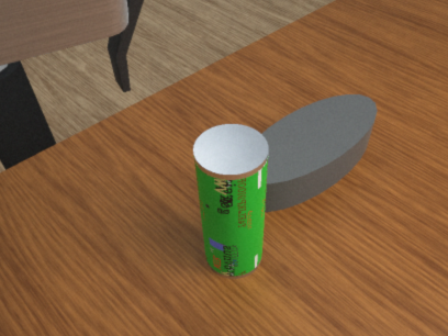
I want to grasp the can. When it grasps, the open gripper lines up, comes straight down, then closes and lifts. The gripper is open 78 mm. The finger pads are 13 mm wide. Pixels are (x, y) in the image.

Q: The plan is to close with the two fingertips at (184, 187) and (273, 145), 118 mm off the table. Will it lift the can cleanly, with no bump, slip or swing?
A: Yes
